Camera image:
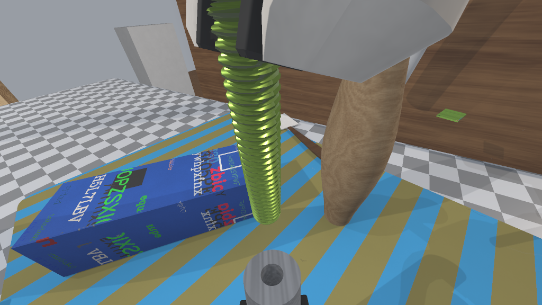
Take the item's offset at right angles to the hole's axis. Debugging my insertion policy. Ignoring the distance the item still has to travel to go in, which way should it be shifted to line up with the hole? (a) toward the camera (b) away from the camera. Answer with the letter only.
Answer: b

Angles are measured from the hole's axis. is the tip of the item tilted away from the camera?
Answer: yes

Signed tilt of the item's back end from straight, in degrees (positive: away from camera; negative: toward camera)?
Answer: -24°
